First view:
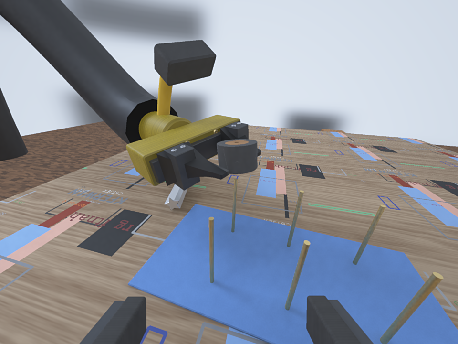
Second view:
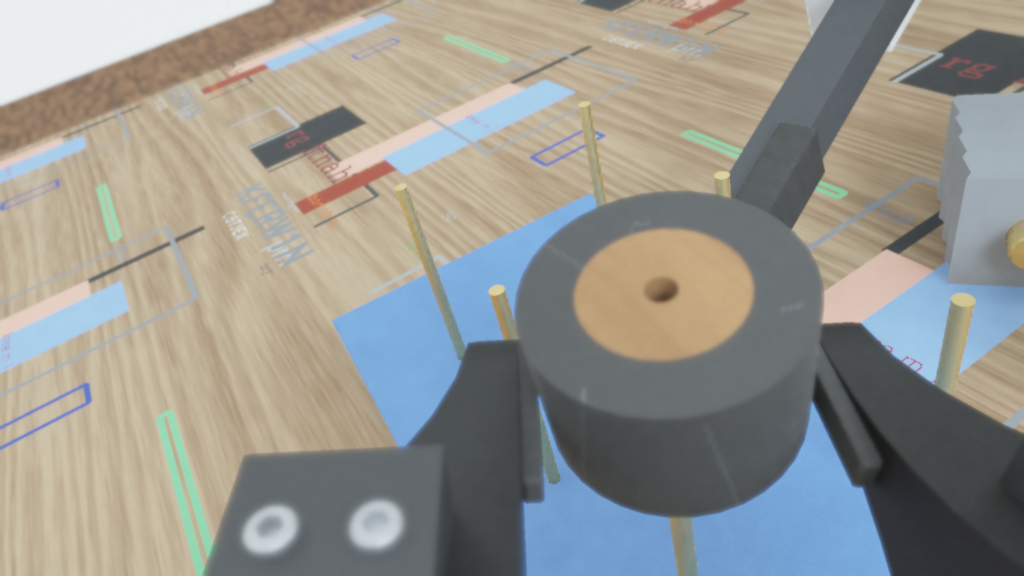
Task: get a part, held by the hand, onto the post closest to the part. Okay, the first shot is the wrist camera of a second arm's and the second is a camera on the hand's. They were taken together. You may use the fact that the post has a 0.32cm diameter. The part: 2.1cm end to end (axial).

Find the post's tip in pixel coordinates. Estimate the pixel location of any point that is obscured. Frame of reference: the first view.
[235, 179]
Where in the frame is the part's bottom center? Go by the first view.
[238, 167]
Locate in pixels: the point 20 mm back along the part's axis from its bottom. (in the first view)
[236, 144]
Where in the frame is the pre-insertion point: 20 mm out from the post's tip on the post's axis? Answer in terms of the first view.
[237, 158]
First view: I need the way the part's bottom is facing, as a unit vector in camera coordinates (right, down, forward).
[0.06, 0.94, 0.33]
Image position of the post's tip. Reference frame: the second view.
[675, 480]
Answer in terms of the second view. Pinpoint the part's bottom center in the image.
[673, 401]
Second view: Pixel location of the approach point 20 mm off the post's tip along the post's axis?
[661, 379]
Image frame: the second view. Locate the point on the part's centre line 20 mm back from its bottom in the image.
[661, 297]
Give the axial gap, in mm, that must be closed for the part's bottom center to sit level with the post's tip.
13 mm
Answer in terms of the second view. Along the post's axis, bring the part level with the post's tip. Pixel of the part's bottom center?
[681, 461]
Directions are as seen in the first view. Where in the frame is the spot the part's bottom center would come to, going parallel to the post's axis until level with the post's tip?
[237, 181]
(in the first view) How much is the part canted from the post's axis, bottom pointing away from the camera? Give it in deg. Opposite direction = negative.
-6
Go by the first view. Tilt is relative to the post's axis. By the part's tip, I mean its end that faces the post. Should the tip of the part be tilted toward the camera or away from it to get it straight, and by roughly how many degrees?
Away from the camera, 6°
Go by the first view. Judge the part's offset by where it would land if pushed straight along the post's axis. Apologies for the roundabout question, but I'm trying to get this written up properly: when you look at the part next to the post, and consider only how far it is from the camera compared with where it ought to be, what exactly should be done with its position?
Move it farther from the camera
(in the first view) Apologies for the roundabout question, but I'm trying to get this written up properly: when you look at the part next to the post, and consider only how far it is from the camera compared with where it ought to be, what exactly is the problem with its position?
It's too close to the camera
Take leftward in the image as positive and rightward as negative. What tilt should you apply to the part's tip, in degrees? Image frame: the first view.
6°
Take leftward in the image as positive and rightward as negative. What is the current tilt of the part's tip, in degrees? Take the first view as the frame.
-6°
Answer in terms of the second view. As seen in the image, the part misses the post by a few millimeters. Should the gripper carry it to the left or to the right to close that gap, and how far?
To the left, 1 mm
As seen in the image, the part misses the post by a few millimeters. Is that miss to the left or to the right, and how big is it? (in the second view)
To the right, 1 mm
